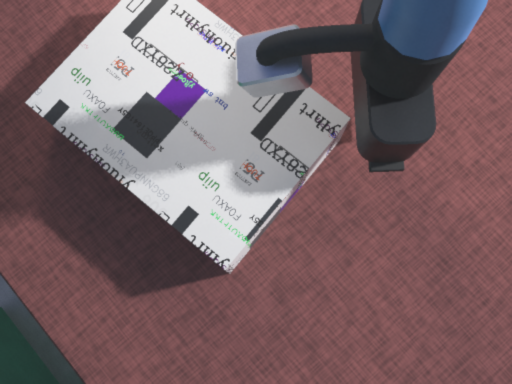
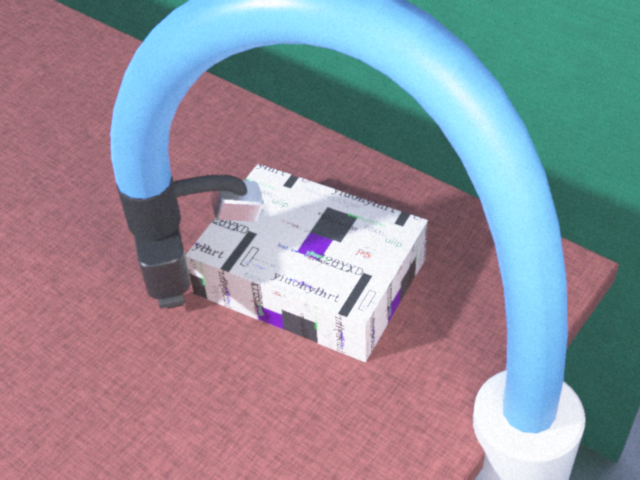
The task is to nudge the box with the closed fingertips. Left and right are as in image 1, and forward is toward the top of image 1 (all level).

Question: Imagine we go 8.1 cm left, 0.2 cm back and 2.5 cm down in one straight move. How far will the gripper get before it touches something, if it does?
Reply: About 1.0 cm
